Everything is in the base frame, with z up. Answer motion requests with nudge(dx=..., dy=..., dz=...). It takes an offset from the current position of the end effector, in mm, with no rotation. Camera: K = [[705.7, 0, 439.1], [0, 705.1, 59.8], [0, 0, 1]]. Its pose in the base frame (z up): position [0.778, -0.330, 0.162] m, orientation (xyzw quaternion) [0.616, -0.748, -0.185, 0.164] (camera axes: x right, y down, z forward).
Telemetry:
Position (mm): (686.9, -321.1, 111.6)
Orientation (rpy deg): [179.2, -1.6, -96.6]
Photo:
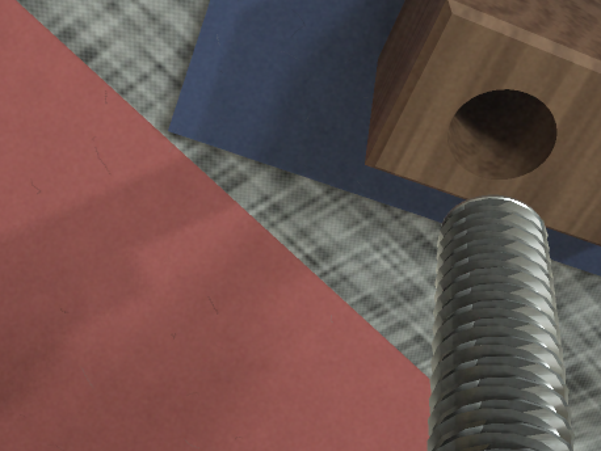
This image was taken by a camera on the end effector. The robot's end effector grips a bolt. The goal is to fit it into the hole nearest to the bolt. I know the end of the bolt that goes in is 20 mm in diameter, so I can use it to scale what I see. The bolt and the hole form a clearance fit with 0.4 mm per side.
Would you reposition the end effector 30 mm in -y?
nudge(dx=0.0, dy=-30.0, dz=0.0)
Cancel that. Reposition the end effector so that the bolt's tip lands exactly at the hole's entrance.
nudge(dx=11.9, dy=-4.8, dz=-12.9)
